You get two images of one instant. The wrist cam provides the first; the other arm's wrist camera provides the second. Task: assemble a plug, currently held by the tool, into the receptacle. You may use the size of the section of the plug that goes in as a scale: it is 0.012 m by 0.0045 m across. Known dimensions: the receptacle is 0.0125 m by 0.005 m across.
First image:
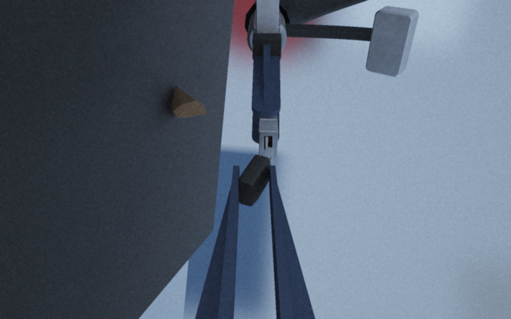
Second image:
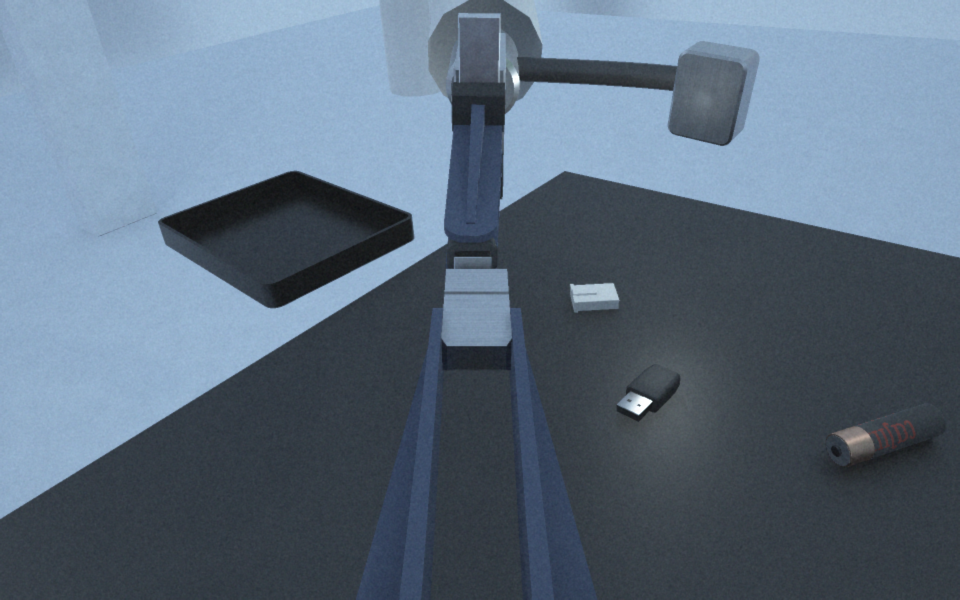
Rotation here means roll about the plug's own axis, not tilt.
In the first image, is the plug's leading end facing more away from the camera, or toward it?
Away

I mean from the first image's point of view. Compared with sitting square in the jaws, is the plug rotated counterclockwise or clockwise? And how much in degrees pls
0 degrees
